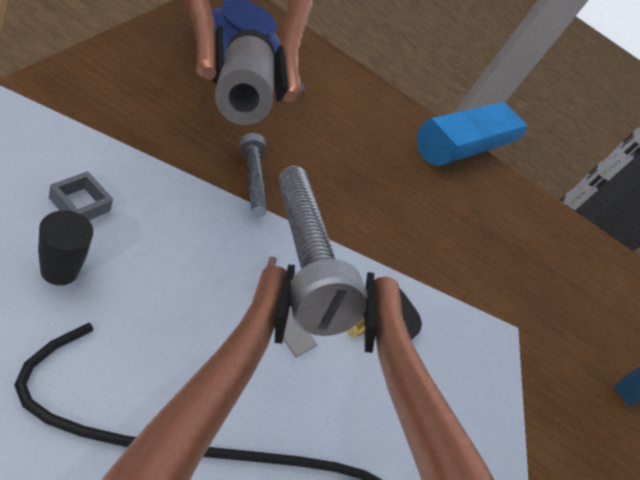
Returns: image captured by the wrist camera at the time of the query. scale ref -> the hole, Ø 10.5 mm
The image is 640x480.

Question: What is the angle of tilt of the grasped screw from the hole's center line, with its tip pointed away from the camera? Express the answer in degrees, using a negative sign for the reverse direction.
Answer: -1
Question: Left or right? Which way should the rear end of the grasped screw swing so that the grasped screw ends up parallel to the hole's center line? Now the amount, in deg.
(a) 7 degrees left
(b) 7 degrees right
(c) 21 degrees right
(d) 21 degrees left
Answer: a
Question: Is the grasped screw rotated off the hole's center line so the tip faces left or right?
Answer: Left
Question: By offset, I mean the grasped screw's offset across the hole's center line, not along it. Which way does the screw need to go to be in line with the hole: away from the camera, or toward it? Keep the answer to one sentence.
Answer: It needs to go toward the camera.
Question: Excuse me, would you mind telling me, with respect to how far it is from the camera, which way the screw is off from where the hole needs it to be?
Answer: Too far from the camera
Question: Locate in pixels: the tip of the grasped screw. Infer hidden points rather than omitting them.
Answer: (293, 178)
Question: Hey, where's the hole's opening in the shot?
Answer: (244, 98)
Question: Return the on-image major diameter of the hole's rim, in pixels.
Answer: 31 px
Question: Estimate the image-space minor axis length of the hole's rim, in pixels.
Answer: 29 px
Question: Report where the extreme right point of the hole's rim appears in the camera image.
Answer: (259, 99)
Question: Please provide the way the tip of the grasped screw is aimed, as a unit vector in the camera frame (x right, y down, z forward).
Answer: [-0.18, -0.57, 0.80]
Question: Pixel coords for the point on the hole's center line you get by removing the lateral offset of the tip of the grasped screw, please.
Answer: (240, 122)
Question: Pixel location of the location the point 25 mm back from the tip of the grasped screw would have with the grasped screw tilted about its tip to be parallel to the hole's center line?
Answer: (294, 218)
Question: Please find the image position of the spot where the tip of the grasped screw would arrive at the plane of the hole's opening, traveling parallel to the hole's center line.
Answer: (292, 151)
